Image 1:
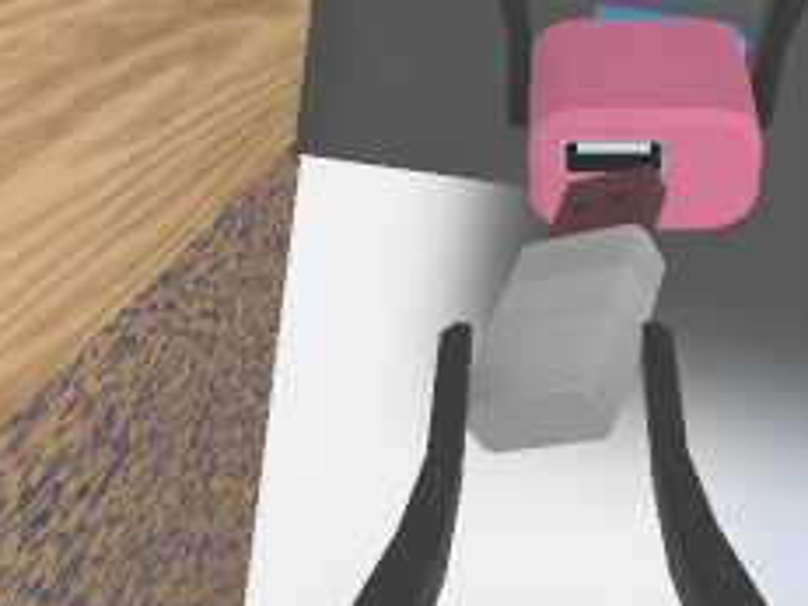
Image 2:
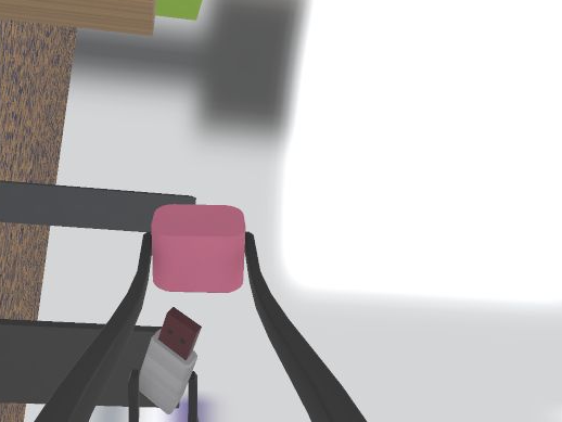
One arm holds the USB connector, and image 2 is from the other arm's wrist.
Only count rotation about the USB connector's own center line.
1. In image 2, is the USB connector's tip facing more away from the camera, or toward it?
Toward
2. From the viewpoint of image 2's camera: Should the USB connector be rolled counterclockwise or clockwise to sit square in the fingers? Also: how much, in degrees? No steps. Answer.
Counterclockwise, 28°
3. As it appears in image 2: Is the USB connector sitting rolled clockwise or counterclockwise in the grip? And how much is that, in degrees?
Clockwise, 28°
